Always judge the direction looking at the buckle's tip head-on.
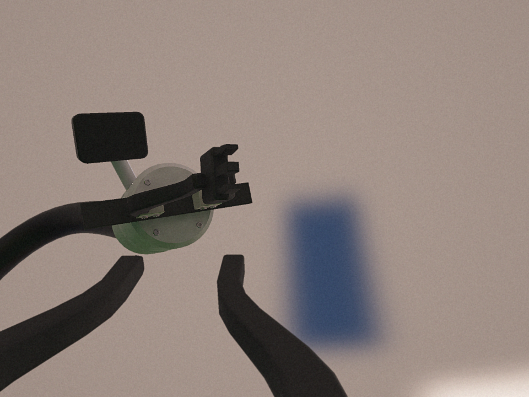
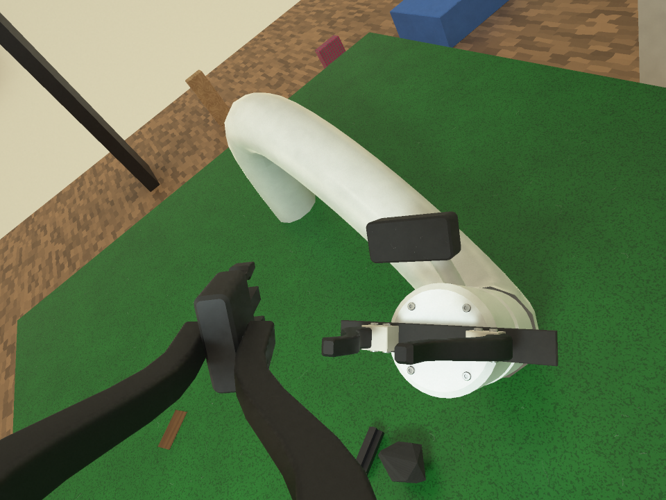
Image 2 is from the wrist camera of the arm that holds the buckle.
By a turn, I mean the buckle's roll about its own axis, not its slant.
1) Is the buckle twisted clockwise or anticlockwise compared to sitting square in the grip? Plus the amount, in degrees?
clockwise, 7 degrees

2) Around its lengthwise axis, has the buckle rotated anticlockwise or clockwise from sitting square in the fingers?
clockwise
